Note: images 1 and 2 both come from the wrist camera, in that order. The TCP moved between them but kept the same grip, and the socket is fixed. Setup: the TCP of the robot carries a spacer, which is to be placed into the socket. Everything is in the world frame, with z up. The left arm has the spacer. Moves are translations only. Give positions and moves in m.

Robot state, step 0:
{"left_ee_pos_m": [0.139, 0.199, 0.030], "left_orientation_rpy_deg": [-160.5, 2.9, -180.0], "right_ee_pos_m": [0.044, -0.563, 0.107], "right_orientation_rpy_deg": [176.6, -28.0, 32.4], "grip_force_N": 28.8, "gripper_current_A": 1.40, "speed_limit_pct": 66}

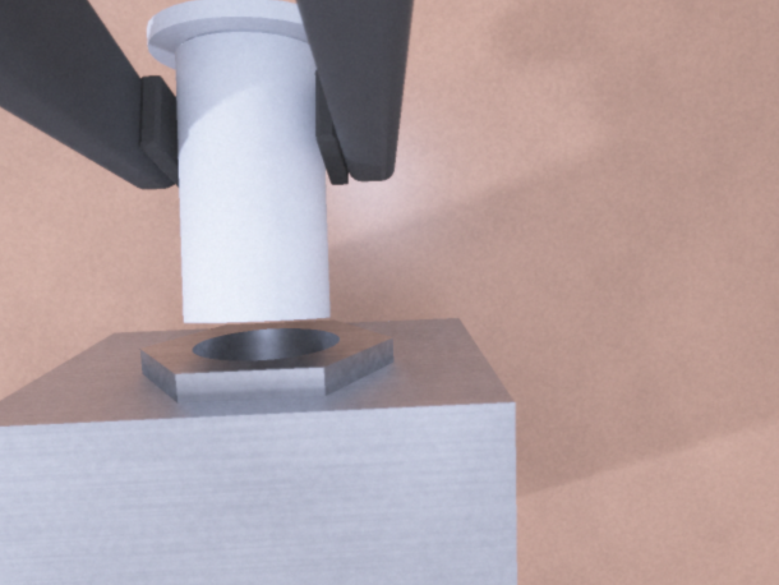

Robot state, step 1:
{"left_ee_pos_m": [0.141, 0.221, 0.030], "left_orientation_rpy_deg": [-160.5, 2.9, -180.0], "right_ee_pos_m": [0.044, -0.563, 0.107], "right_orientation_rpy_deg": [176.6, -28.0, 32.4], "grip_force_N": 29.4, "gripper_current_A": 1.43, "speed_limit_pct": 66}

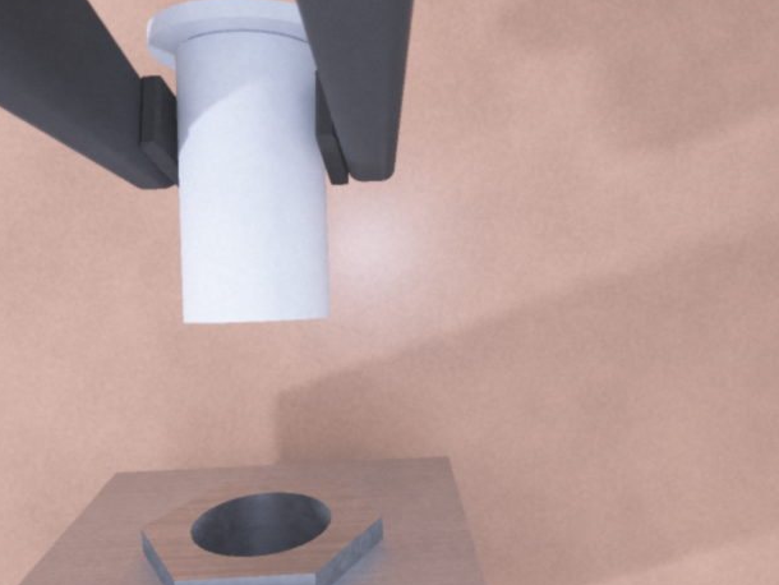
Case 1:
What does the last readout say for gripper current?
1.43 A
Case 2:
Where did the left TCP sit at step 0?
[0.139, 0.199, 0.030]
